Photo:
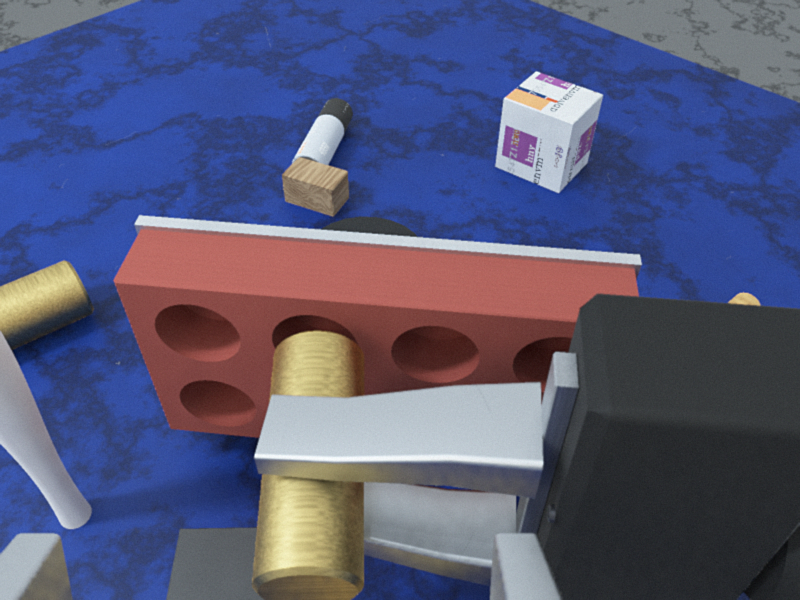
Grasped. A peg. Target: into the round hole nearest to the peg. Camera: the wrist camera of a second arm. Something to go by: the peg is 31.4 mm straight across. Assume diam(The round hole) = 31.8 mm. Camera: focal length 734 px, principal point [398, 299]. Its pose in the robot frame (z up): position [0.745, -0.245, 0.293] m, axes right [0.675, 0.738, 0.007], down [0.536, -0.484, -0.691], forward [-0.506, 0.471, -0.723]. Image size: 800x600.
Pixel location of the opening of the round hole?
[315, 344]
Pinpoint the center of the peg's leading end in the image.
[319, 354]
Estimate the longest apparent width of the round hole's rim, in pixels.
88 px
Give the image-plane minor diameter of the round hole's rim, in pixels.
55 px
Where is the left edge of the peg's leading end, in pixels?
[279, 350]
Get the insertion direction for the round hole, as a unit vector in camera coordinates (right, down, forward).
[0.11, -0.72, 0.69]
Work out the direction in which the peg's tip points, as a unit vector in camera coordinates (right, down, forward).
[-0.03, -0.77, 0.63]
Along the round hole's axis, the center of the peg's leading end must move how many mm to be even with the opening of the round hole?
8.3 mm
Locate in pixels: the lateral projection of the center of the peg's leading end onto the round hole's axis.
[310, 362]
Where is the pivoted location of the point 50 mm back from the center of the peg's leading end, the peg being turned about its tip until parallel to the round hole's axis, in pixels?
[289, 481]
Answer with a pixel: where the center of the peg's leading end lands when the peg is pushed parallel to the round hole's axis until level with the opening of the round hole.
[323, 336]
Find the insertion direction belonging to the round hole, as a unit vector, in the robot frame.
[-0.66, 0.75, 0.00]
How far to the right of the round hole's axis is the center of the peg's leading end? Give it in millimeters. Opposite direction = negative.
+2.4
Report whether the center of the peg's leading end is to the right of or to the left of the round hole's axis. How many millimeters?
Right, 2.4 mm
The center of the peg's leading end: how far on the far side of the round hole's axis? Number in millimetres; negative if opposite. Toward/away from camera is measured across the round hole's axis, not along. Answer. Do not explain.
-5.5
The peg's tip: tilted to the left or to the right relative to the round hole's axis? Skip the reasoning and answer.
Left
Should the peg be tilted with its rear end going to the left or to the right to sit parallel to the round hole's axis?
Left
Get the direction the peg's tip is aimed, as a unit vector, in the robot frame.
[-0.75, 0.65, 0.08]
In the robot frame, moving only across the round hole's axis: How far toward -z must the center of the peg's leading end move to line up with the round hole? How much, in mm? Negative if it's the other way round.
+4.8
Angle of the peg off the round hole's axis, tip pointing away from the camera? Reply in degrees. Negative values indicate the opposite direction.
-3
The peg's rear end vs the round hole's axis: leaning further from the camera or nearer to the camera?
Further
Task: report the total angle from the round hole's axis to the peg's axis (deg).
9°
